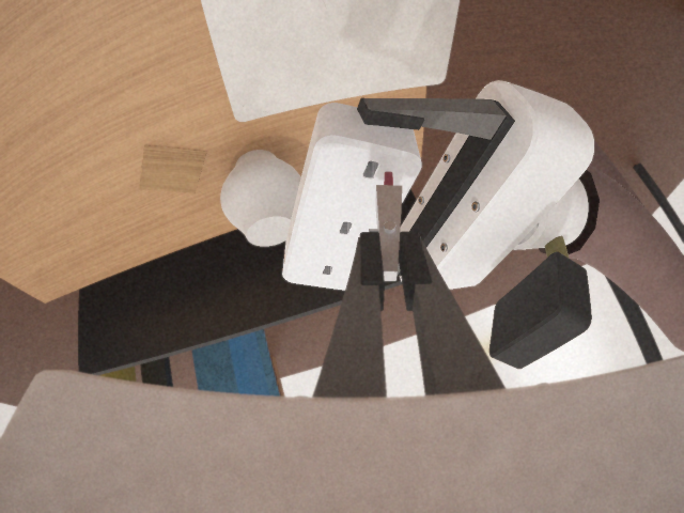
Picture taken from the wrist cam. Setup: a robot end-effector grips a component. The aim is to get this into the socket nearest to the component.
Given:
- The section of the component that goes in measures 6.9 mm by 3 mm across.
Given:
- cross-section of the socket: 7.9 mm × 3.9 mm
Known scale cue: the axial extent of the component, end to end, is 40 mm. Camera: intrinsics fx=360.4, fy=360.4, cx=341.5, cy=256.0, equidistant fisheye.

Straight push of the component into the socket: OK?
No. Swing the component's back end 4° right, pivoting on its tip. Turn it 18° clockwise, as seen from its back end. Move the component 5.8 mm left and 1.6 mm to the near side. Then guide it straight in.
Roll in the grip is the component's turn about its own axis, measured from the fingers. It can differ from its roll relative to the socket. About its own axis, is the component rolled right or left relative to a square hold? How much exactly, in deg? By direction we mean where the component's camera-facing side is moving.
0°
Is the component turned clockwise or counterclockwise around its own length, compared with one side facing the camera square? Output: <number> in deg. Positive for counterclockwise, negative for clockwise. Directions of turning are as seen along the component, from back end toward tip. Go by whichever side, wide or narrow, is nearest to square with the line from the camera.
-3
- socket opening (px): [370, 170]
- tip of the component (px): [388, 178]
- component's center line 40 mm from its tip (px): [389, 275]
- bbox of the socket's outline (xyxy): [362, 161, 379, 179]
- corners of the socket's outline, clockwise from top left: [369, 161], [379, 163], [372, 179], [362, 177]
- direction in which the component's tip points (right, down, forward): [0.07, -0.82, 0.56]
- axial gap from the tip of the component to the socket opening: 3.5 mm
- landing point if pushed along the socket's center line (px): [387, 172]
